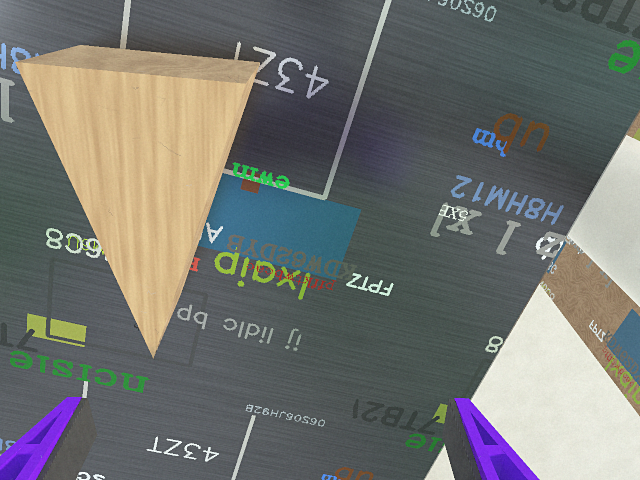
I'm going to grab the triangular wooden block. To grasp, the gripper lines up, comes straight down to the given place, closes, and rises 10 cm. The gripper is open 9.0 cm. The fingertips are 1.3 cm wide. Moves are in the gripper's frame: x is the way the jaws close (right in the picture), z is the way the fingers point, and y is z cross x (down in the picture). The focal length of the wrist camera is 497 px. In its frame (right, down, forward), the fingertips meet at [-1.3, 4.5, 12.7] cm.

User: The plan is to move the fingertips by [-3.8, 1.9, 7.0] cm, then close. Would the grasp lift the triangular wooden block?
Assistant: Yes.
